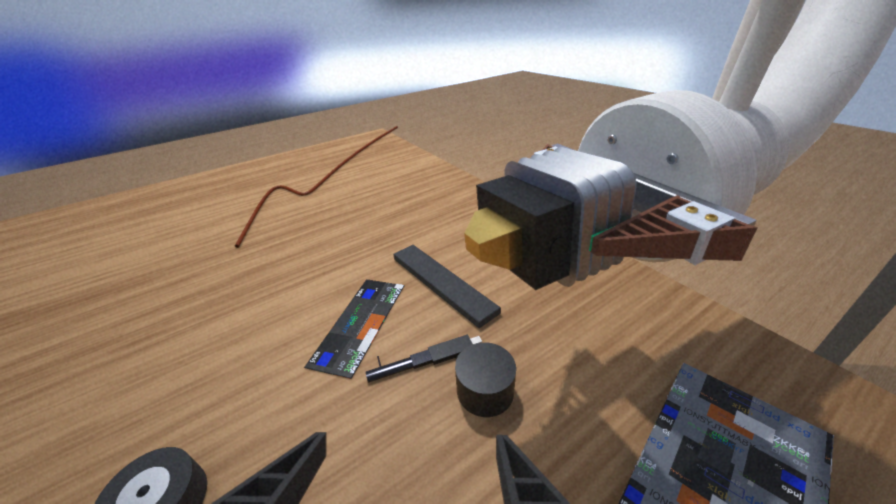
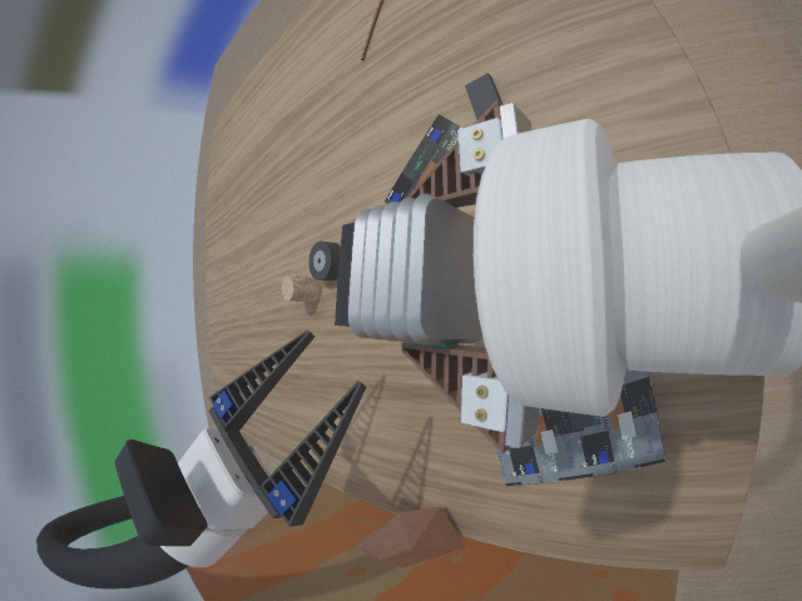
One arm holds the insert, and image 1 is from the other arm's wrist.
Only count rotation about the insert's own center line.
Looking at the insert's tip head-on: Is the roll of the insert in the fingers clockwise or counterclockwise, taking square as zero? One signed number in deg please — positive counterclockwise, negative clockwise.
5
